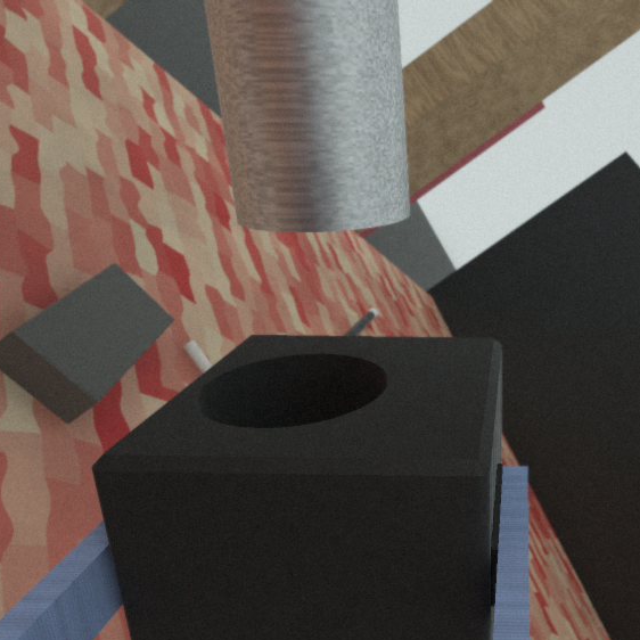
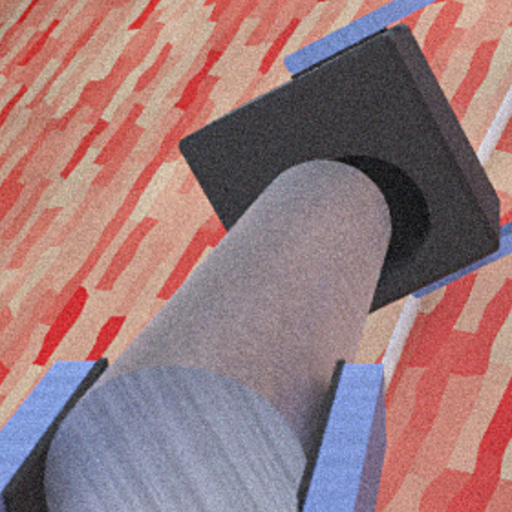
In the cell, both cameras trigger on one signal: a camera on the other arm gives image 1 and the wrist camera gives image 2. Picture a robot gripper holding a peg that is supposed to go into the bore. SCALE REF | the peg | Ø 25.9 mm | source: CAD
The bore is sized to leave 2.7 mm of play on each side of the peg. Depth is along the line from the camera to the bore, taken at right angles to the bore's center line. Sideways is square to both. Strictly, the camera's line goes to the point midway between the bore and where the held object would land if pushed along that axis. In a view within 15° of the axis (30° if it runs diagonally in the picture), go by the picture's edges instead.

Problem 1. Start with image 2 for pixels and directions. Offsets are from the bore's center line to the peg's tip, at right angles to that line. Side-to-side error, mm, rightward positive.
-6.3 mm
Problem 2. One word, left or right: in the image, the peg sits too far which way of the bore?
left
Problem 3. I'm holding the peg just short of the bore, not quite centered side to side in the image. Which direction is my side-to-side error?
Leftward.
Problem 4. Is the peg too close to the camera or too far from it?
Too close
